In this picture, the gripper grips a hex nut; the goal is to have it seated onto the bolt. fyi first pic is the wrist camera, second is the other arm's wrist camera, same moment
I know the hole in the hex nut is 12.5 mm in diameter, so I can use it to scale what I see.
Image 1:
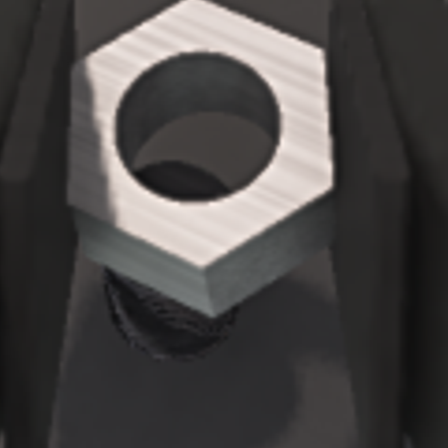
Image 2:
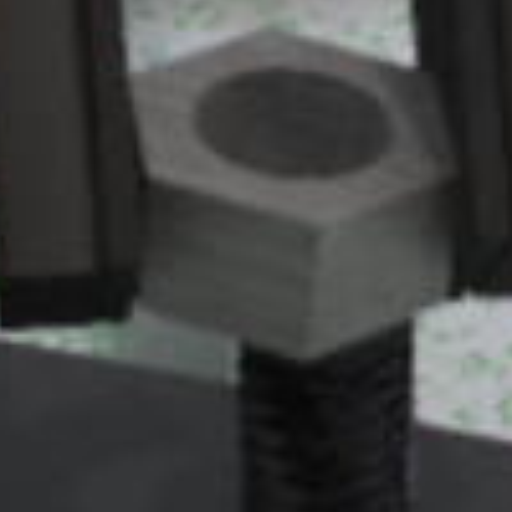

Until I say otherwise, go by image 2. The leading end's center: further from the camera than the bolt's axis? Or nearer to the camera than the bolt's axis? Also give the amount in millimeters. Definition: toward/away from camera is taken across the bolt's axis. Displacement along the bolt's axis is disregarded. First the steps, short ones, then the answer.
Image 2: leading end at (280, 257), bolt at (325, 313)
Image 1: leading end at (208, 183), bolt at (170, 227)
Let g be the gap along the axis, d the offset away from image 2's camera, and s the offset to the right in image 2
s ≈ -2.8 mm
In image 2 it looks 3.5 mm out along the axis: 0.85 g + 0.52 d = 3.5
In image 1 it looks 3.2 mm out along the axis: 0.31 g - 0.94 d + 0.15 s = 3.2
Solving: g = 5.4 mm, d = -2.1 mm
=> nearer, 2.1 mm
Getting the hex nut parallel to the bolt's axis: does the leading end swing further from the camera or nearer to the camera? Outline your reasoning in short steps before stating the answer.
Leading end at (280, 257)
10 mm back along its center line: (293, 125)
If it were straight, that would be at (278, 118)
The difference has a component of 6.3 px nearer to the camera
At about 7.8 px/mm, that's 6.3 / 7.8 = 0.8 mm
Its rear end leans asin(0.8 / 10) = 5° that way, so its leading end points further from the camera
=> nearer
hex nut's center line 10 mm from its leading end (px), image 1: (197, 127)
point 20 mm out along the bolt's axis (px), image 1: (166, 138)
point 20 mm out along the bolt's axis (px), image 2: (323, 35)
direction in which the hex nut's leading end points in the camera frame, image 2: [-0.08, 0.80, 0.60]
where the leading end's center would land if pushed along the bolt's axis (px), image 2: (281, 330)
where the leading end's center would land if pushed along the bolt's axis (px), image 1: (208, 206)
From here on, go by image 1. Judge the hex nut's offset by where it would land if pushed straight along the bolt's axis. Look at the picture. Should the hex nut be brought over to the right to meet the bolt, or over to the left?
left
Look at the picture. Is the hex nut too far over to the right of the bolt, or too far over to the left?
right
